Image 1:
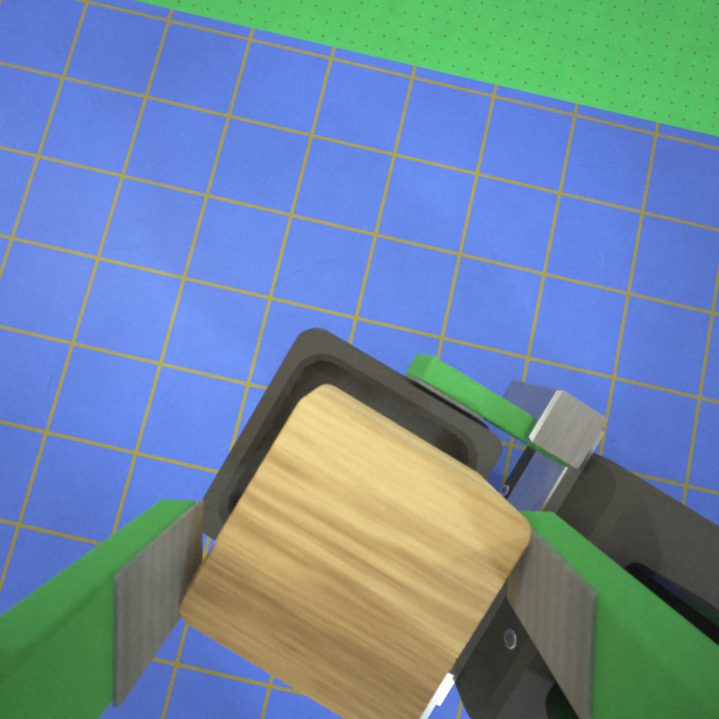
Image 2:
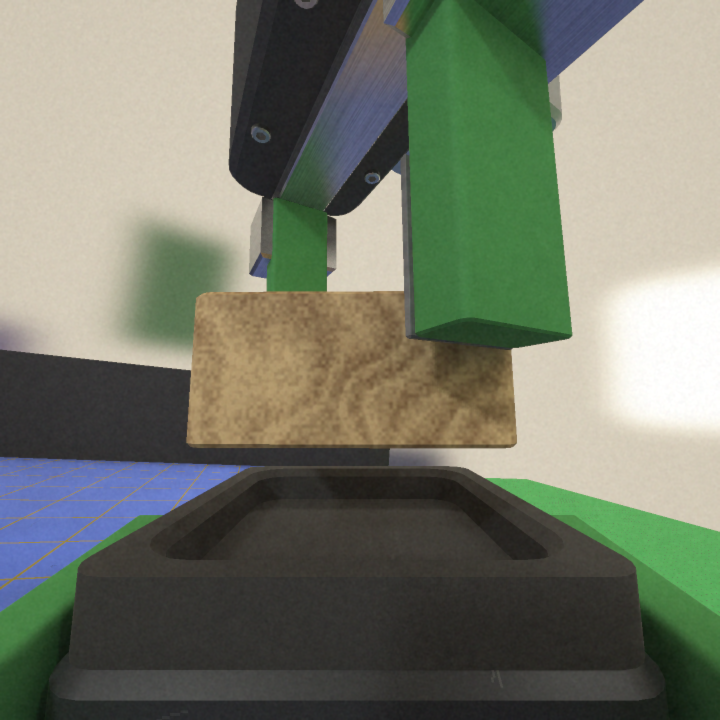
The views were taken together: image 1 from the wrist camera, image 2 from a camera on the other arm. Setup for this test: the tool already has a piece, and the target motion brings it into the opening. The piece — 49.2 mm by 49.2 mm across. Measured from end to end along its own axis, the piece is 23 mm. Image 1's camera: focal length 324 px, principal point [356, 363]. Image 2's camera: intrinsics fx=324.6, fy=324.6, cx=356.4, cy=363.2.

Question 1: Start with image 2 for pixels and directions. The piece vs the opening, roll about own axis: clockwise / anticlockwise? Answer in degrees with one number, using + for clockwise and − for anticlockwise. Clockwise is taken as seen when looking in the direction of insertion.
1
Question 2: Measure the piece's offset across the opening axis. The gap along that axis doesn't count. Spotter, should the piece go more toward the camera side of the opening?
No
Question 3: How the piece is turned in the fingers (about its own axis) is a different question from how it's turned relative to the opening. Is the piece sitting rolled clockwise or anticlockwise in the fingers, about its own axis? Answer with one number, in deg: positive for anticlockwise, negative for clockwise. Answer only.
-30
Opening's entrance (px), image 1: [347, 483]
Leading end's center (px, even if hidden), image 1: [355, 512]
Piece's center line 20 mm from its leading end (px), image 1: [354, 562]
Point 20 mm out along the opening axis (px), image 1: [344, 516]
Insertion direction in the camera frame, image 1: [0.01, -0.01, 1.00]
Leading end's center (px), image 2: [354, 433]
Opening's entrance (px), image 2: [356, 494]
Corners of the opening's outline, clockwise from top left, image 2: [142, 552], [264, 469], [449, 469], [571, 552]
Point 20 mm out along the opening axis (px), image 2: [356, 402]
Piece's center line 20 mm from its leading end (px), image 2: [354, 342]
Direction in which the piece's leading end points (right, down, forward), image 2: [0.00, 0.99, -0.13]
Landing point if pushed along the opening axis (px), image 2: [353, 499]
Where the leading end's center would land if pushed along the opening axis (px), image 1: [355, 490]
